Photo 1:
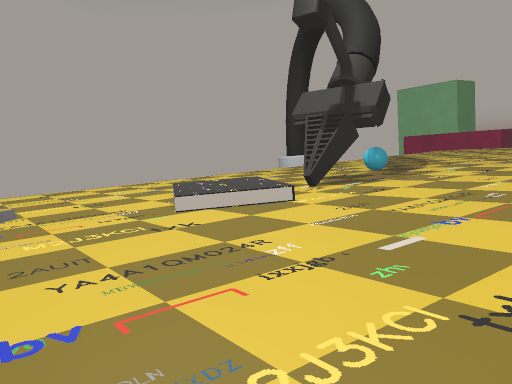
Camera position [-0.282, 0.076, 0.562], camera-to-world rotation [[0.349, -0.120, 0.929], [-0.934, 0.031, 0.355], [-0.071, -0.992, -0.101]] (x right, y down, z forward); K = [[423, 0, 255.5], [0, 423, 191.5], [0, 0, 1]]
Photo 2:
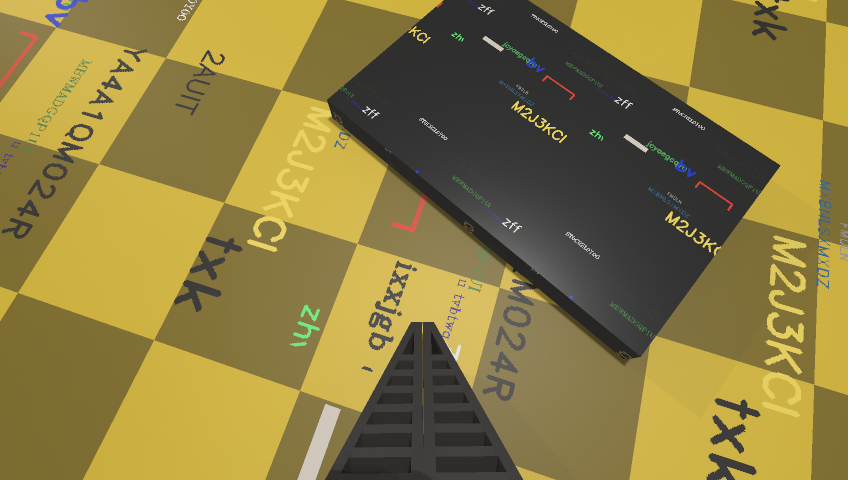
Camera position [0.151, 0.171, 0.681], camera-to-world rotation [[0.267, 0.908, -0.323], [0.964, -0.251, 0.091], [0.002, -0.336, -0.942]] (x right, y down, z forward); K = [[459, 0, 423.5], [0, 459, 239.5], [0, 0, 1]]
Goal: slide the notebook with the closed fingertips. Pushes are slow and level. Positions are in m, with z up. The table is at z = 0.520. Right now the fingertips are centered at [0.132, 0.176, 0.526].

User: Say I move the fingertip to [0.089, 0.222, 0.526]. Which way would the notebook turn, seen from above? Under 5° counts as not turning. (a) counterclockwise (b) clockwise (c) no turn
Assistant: c
